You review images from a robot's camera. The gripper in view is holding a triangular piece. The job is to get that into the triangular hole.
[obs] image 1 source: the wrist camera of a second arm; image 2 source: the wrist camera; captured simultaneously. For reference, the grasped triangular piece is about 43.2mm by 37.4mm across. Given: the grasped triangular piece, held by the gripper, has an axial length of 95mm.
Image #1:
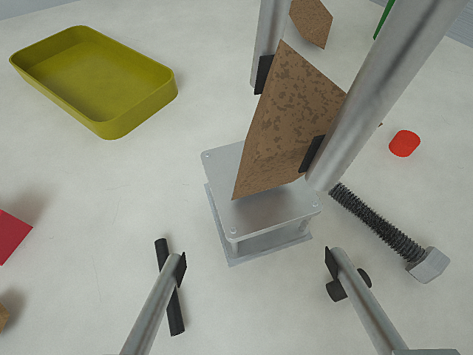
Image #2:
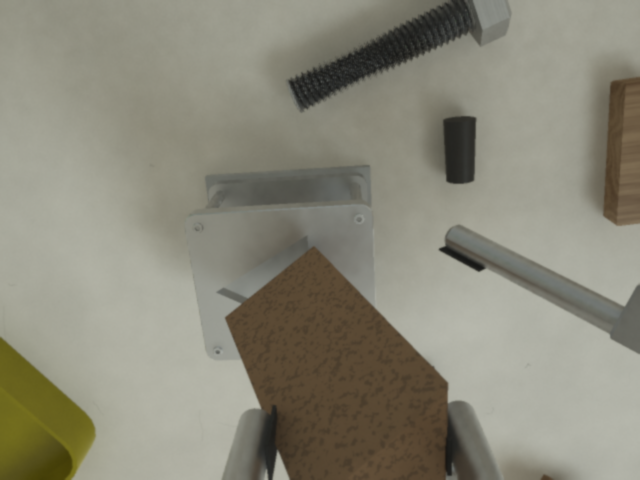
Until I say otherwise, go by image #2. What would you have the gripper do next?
Tilt the triangular piece's tail end 21° to the left and 5° away from the viewer, pivoting on its tip. Move the triangular piece 0.004 m to the left. Then guide it straight in.
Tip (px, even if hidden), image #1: [256, 173]
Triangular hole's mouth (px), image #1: [255, 175]
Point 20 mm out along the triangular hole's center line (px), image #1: [257, 158]
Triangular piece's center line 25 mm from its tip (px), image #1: [263, 163]
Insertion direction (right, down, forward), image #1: [0.02, 0.56, 0.83]
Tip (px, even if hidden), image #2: [286, 301]
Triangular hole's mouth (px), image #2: [279, 289]
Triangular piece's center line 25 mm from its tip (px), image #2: [307, 332]
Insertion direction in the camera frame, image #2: [0.03, -0.37, 0.93]
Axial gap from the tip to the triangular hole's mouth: 0.009 m
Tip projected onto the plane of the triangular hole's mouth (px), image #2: [288, 291]
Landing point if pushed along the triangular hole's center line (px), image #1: [256, 180]
